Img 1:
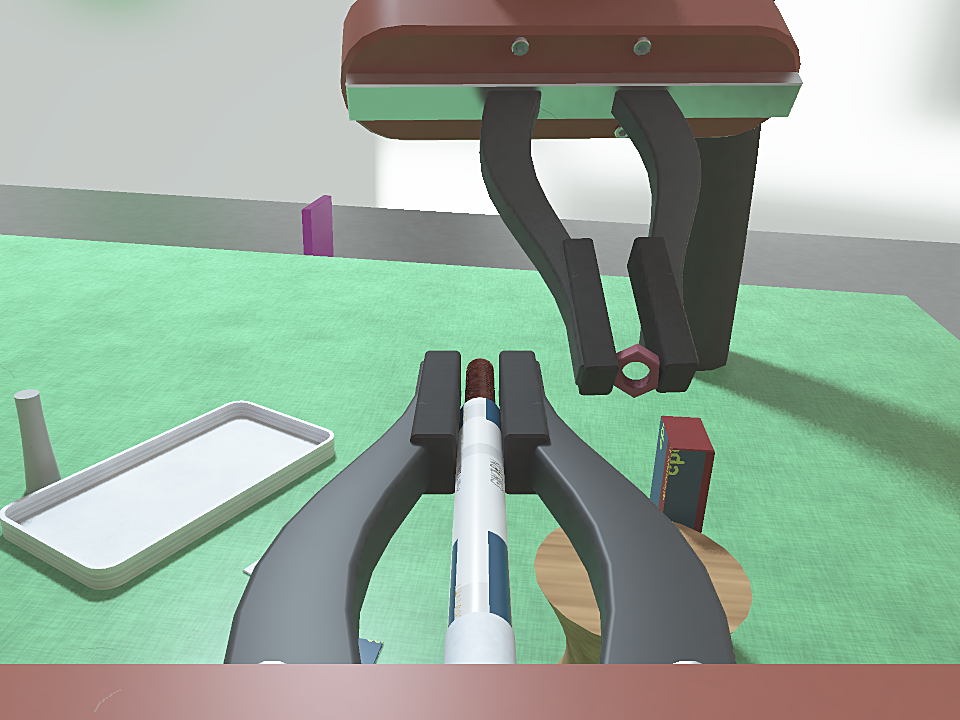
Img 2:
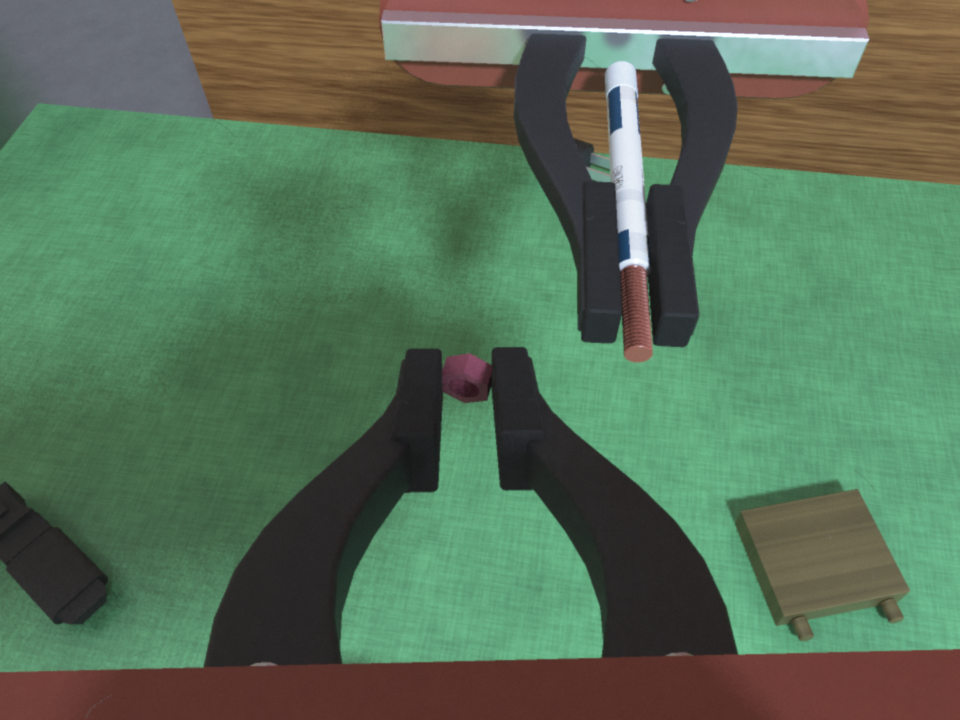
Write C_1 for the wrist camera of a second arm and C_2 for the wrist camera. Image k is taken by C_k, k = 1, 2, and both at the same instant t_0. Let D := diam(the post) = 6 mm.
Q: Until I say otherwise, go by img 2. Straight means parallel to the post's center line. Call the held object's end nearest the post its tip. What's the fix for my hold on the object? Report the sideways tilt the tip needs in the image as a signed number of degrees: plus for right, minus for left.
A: -10°
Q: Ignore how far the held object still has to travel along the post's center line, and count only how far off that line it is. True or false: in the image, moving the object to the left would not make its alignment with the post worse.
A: False
